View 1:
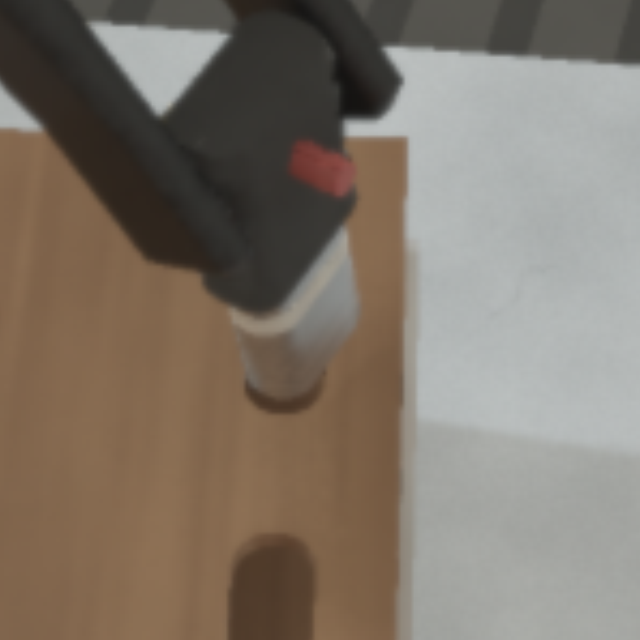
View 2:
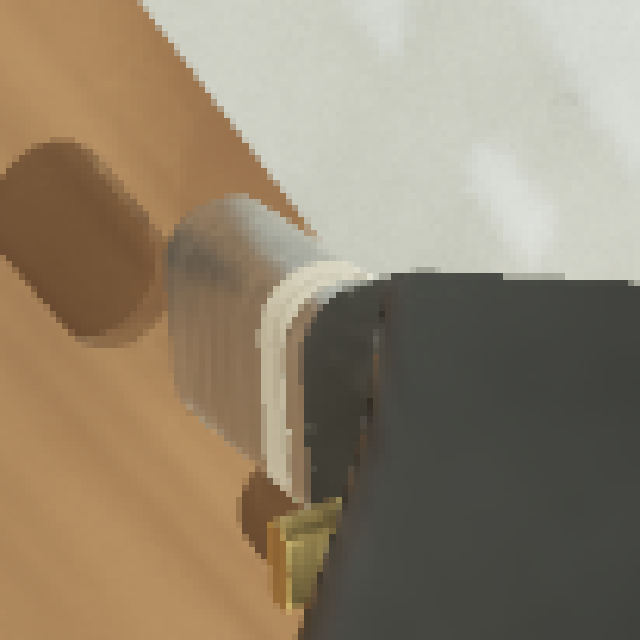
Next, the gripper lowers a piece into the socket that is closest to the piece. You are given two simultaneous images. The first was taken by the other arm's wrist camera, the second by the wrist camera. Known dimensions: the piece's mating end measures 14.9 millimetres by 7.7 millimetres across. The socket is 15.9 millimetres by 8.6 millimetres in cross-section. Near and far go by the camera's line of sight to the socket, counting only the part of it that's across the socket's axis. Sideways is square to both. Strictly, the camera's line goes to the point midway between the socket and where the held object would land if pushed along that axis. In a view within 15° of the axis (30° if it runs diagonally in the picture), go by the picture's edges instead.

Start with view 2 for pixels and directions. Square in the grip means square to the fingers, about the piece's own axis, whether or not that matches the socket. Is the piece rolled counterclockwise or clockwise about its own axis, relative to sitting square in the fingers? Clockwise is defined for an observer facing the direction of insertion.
Counterclockwise
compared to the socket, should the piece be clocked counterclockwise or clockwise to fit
counterclockwise
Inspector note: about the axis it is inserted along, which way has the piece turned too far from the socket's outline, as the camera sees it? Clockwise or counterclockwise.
clockwise
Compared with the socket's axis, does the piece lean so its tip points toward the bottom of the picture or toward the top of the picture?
Up
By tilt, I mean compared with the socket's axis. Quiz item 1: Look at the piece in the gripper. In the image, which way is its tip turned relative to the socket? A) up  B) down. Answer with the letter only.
A
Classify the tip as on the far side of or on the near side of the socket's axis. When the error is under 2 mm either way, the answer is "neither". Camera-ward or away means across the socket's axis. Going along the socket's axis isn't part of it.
Far side
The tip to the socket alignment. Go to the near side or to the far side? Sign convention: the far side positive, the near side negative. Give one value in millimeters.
-5
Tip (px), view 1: [304, 342]
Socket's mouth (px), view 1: [285, 351]
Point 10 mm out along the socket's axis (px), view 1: [283, 299]
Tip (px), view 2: [221, 304]
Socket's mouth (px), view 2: [85, 245]
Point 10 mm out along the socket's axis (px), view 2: [164, 287]
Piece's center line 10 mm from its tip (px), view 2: [298, 362]
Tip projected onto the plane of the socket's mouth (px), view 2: [150, 267]
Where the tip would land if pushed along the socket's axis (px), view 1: [306, 388]
